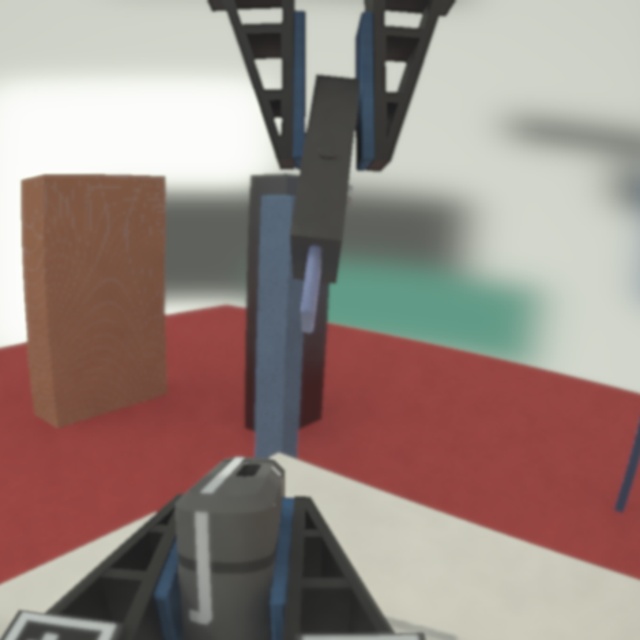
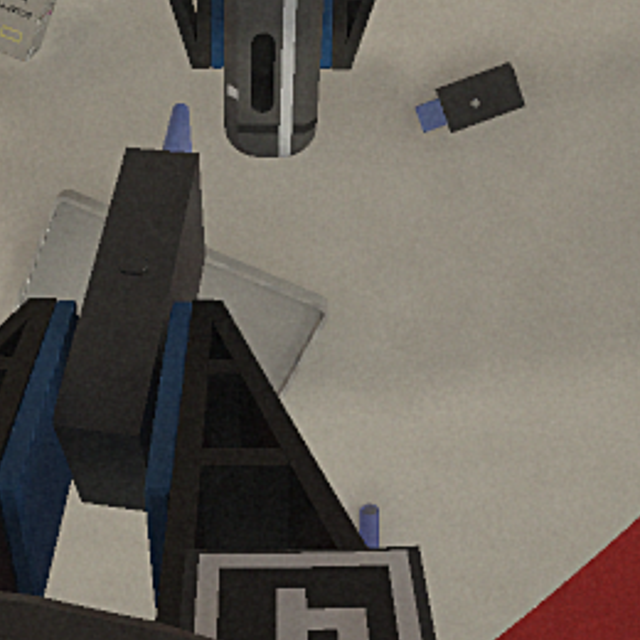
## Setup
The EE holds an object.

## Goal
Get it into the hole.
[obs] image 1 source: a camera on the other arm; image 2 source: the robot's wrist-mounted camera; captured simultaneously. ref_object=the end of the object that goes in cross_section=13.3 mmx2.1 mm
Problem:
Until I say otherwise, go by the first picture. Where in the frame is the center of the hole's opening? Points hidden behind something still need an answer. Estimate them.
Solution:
(249, 469)

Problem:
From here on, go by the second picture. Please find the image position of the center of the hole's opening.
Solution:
(262, 74)

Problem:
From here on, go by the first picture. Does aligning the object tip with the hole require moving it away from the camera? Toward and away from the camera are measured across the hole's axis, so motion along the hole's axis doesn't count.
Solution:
yes

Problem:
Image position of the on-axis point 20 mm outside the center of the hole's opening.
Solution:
(248, 363)

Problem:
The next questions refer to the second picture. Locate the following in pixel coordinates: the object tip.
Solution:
(183, 137)

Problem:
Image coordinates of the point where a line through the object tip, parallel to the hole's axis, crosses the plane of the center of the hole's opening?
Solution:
(192, 37)

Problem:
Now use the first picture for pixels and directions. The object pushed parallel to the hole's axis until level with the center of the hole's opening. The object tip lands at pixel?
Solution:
(306, 476)

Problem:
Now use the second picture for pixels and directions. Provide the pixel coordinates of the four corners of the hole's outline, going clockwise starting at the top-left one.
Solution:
(251, 33), (275, 33), (273, 112), (250, 112)

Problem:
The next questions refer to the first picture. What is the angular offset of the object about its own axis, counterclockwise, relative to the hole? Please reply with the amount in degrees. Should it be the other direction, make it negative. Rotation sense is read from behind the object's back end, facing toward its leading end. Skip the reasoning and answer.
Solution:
0

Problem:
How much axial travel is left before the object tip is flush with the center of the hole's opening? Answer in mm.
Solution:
27.0 mm

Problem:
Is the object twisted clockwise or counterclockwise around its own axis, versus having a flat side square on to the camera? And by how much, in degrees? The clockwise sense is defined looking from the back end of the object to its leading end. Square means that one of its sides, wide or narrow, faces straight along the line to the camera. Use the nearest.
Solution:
clockwise, 2 degrees

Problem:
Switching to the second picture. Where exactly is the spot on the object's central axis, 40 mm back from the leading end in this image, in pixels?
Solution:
(122, 404)

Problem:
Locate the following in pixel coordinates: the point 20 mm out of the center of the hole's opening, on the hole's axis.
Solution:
(265, 147)

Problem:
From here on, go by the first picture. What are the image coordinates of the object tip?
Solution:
(307, 322)

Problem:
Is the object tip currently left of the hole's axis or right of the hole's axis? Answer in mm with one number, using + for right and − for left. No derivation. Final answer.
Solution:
10.5

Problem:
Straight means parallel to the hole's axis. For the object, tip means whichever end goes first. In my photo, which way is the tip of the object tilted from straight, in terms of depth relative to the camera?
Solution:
Toward the camera

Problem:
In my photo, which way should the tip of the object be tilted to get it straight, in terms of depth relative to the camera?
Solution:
Away from the camera

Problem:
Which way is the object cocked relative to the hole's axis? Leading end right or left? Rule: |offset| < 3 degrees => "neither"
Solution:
left

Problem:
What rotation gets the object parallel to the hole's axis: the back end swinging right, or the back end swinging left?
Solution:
left

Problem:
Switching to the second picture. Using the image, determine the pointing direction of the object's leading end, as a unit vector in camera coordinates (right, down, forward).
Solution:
[0.14, -0.72, 0.67]

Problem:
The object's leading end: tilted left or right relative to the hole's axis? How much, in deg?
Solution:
right, 7 degrees

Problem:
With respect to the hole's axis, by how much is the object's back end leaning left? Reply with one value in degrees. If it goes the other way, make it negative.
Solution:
7

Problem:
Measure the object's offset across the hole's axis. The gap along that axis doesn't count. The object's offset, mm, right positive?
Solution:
-11.2 mm

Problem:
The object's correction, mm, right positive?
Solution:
11.2 mm

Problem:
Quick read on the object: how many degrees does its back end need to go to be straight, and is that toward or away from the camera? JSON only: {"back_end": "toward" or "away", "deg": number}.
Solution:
{"back_end": "toward", "deg": 11}

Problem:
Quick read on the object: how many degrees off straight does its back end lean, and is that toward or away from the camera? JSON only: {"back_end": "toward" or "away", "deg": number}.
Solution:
{"back_end": "away", "deg": 11}
